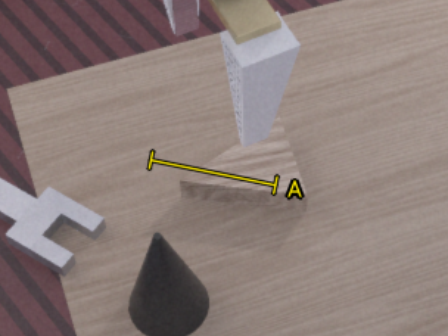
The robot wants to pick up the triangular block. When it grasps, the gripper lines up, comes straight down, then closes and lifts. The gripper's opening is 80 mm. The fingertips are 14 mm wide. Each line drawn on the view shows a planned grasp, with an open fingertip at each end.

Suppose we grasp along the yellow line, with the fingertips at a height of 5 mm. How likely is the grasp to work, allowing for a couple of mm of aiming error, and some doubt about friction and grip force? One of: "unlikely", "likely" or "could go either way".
unlikely
